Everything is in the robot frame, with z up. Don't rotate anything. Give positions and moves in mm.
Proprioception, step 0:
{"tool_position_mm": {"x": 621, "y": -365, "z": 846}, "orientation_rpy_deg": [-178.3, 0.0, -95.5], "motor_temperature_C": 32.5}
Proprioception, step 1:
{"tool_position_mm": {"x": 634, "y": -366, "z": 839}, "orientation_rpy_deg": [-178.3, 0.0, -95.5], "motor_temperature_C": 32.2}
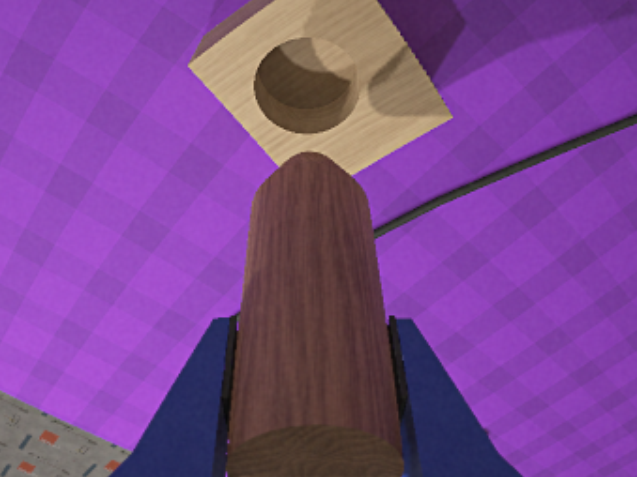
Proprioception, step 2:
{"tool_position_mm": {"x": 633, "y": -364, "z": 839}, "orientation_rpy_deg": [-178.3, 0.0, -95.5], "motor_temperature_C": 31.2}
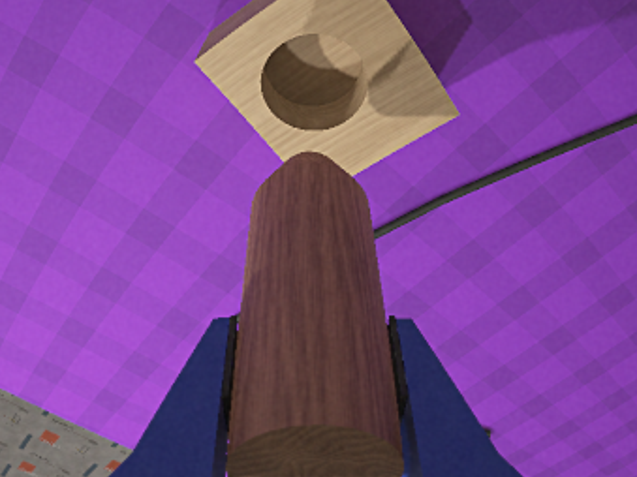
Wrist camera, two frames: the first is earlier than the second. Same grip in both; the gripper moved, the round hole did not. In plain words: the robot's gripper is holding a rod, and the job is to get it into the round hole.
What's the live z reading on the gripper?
839
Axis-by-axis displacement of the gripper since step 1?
{"x": -1, "y": 2, "z": 0}
